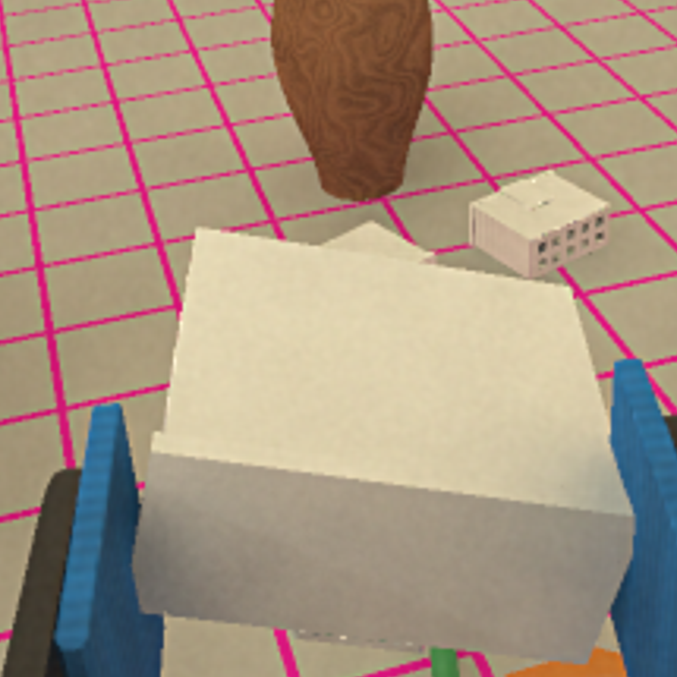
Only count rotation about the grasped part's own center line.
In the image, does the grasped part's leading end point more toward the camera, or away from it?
Away
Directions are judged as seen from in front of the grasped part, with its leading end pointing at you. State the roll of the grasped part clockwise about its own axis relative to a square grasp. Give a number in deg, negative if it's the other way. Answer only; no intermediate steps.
-15
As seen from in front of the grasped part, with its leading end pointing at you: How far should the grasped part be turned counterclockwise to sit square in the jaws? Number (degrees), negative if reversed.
-15
